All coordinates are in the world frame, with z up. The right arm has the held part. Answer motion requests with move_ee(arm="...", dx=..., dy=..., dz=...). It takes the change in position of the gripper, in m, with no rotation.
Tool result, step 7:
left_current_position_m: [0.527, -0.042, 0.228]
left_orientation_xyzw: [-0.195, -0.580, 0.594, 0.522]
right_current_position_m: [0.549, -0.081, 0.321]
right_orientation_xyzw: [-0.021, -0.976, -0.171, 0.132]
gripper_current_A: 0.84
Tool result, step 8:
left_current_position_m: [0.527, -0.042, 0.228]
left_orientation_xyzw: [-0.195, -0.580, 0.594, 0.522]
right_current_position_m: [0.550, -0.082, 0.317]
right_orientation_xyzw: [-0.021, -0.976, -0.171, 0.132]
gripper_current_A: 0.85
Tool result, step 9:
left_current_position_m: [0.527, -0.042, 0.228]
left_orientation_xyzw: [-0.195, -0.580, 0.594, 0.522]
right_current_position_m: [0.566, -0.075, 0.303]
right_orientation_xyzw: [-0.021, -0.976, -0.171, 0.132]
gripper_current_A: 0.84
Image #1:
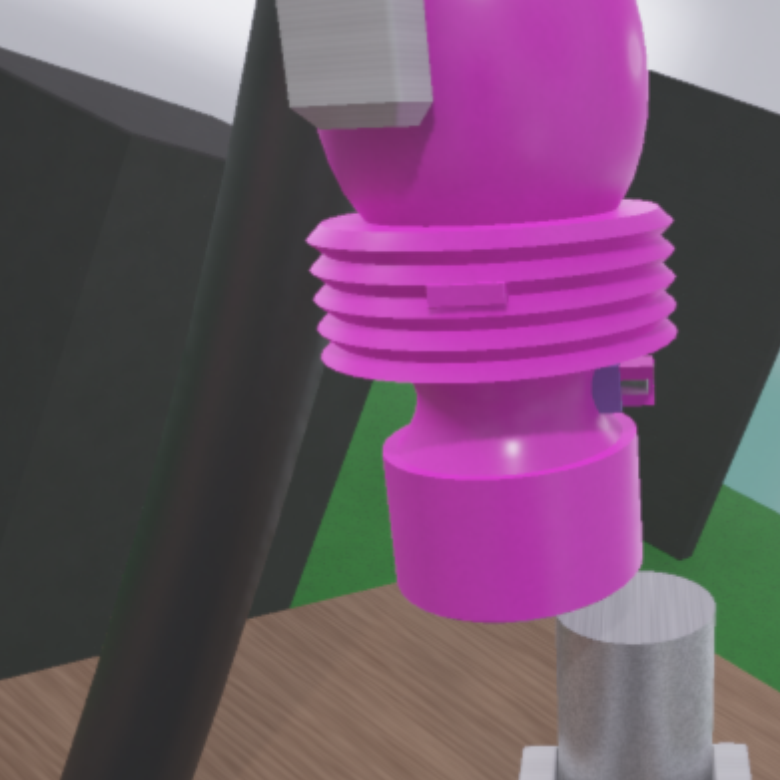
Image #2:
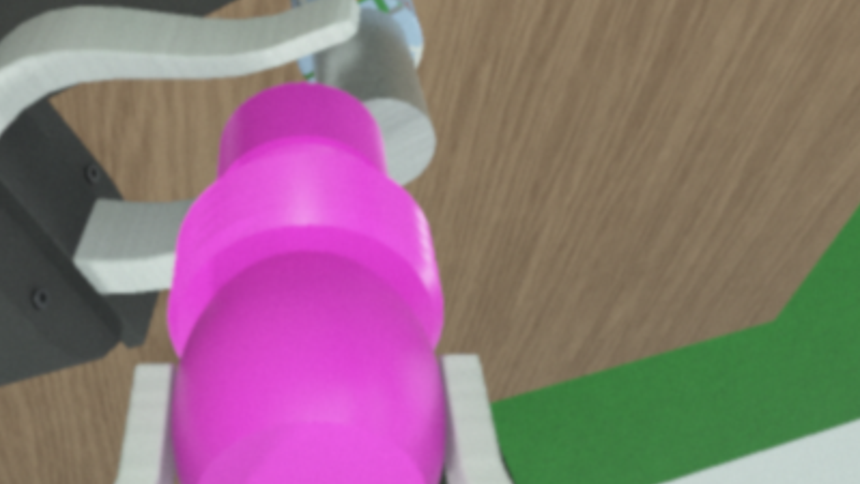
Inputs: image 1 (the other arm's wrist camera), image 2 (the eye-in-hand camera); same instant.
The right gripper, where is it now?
[0.566, -0.075, 0.303]
